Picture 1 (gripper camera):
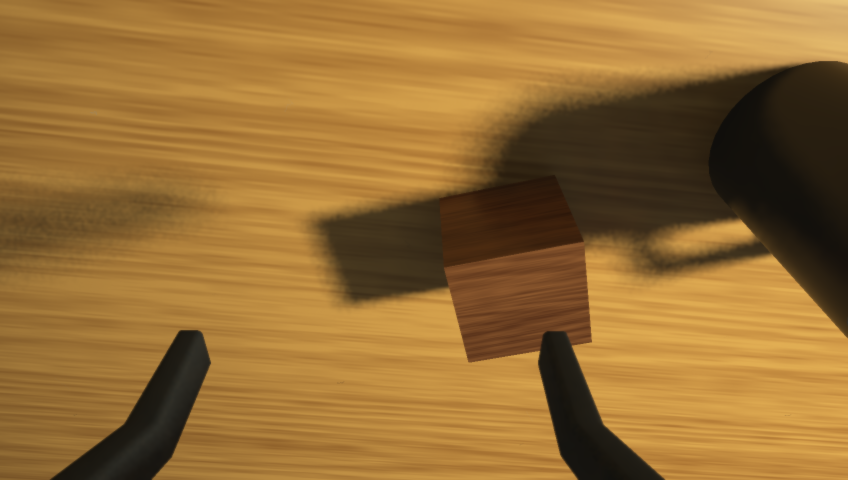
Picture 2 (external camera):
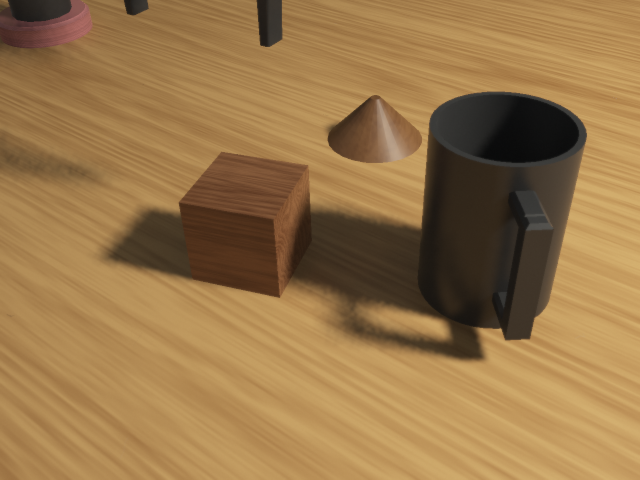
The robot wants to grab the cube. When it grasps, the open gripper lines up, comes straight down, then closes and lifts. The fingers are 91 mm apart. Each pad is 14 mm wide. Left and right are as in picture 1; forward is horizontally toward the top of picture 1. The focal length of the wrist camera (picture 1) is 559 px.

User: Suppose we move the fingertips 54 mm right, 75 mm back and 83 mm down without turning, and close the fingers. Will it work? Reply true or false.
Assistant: false

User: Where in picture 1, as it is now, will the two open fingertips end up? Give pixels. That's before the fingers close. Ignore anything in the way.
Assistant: (411, 334) and (603, 334)
